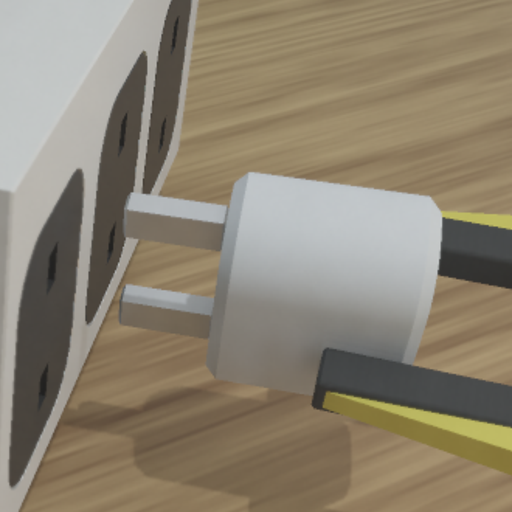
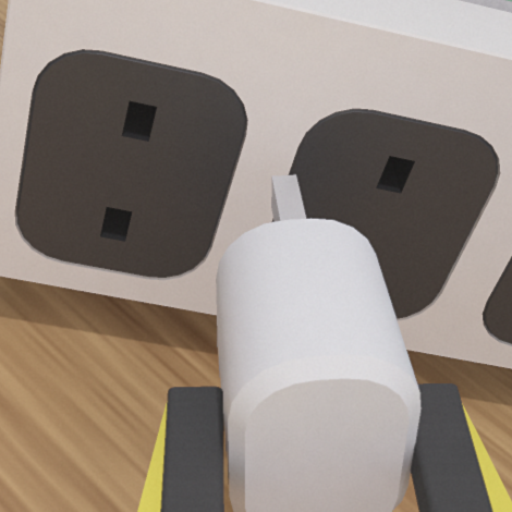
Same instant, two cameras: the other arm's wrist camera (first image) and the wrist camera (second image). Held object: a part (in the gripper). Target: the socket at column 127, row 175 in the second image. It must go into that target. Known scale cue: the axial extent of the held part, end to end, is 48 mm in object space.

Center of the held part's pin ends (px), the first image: (122, 260)
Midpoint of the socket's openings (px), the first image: (47, 330)
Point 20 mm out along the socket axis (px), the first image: (179, 358)
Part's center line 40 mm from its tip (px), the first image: (370, 299)
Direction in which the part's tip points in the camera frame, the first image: [-0.96, -0.16, 0.23]
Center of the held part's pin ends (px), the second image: (281, 241)
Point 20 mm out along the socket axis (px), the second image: (116, 247)
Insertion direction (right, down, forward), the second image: [0.00, -0.57, 0.82]
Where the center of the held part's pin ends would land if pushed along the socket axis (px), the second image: (280, 222)
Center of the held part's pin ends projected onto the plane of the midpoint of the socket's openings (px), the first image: (92, 254)

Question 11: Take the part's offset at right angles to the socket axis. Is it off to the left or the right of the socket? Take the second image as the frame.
right

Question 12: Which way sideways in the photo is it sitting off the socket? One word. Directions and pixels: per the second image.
right

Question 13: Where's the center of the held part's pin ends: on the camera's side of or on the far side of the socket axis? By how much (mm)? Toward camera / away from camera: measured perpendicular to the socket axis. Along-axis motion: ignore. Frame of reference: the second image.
Far side, 10 mm

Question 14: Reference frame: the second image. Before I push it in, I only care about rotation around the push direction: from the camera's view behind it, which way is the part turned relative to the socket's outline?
Counterclockwise

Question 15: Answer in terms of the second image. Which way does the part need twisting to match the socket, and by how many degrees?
Clockwise, 15°

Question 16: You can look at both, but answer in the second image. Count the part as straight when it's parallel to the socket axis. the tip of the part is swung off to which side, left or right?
left

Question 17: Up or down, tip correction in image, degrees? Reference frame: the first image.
Up 2°

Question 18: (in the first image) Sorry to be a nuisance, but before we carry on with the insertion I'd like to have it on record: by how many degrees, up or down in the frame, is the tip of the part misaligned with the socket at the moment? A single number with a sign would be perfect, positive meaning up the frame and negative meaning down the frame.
-2°
